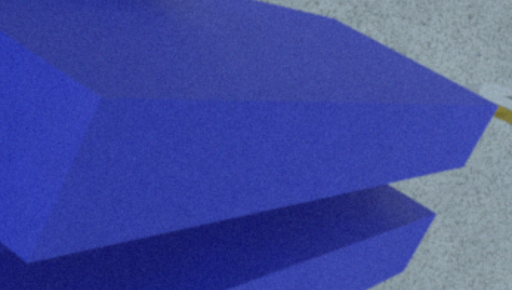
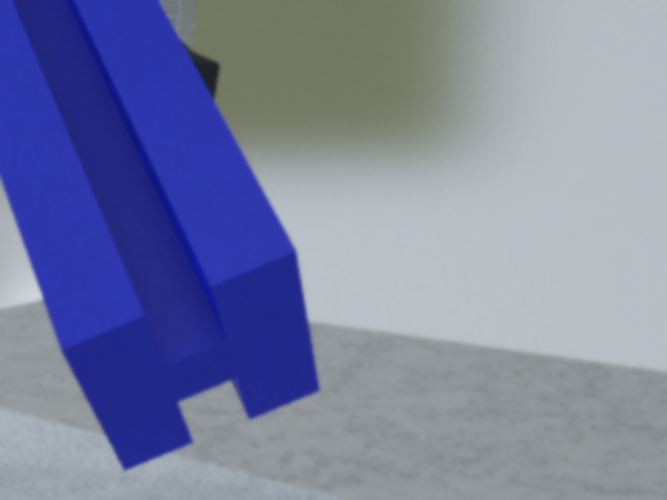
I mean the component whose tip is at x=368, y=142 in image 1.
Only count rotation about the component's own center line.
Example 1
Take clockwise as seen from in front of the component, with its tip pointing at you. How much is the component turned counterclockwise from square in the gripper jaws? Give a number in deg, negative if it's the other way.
30
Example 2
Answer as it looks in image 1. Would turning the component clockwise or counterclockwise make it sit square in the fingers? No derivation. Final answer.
counterclockwise
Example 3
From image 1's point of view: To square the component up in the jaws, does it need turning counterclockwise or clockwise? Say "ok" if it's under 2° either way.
counterclockwise
